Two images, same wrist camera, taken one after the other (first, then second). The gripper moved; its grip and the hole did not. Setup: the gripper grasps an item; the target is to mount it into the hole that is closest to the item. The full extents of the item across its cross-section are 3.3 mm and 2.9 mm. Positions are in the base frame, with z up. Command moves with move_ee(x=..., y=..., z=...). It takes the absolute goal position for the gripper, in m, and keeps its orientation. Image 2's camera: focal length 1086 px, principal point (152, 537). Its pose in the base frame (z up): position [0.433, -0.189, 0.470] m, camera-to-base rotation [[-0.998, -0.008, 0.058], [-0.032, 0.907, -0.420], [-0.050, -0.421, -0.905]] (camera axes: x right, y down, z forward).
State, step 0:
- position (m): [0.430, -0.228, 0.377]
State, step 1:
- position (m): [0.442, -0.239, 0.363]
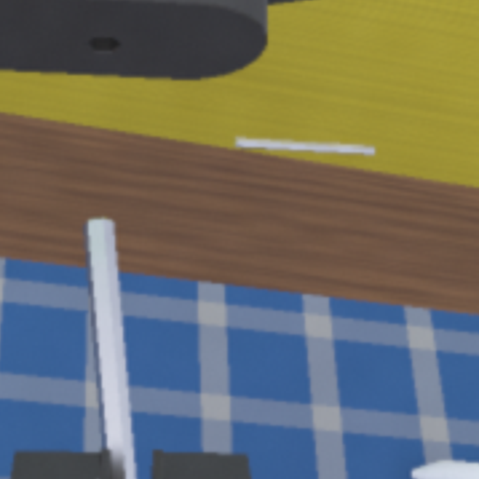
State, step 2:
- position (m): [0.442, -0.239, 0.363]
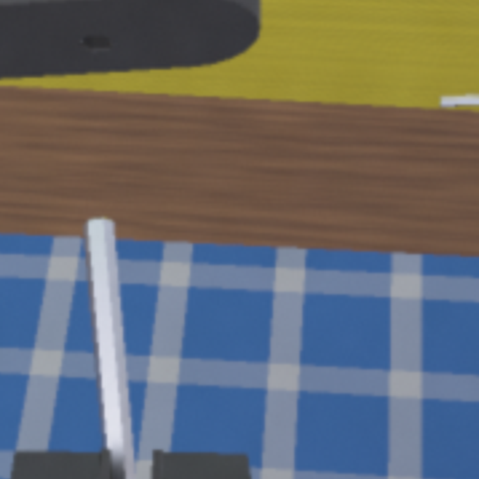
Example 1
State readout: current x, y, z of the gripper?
[0.442, -0.239, 0.363]
